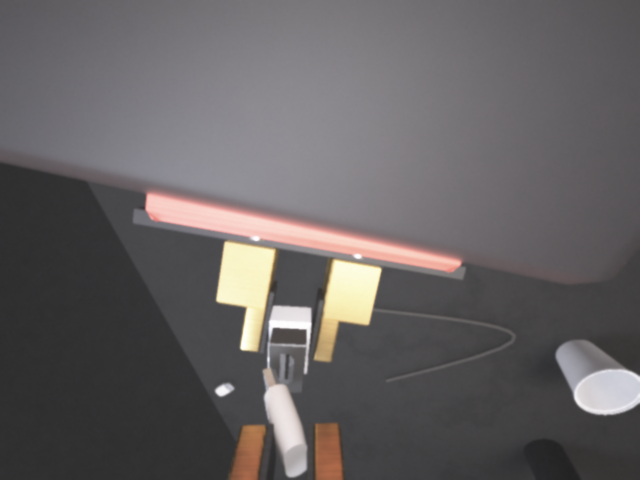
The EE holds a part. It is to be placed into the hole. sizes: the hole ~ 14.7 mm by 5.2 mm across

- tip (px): [271, 381]
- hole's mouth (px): [286, 369]
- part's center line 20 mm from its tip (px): [286, 429]
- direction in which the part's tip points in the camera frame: [-0.40, -0.35, 0.85]
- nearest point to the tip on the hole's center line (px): [285, 375]
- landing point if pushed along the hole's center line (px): [271, 375]
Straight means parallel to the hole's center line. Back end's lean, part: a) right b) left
a
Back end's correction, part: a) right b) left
b
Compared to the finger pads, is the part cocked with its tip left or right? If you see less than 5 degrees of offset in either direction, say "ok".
left
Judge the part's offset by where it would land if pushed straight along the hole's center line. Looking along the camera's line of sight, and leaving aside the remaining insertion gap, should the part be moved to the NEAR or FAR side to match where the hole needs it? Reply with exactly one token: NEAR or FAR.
NEAR
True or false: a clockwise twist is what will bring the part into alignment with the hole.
True
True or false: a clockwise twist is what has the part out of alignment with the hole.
False
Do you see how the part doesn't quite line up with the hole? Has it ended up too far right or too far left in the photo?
It's ended up too far left.
